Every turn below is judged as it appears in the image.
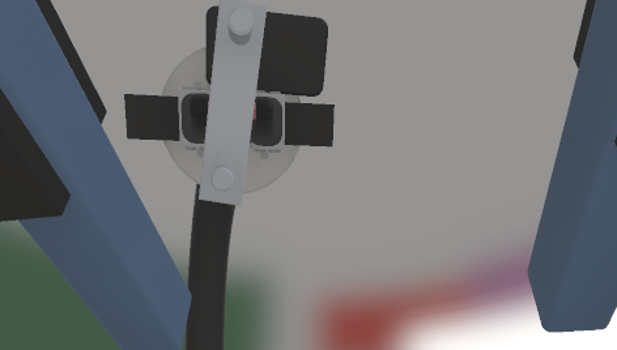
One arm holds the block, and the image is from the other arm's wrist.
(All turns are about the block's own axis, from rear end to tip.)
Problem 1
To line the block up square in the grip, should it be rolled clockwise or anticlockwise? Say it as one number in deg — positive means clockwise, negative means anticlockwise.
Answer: -8
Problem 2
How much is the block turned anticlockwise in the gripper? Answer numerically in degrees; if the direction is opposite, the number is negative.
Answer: -8
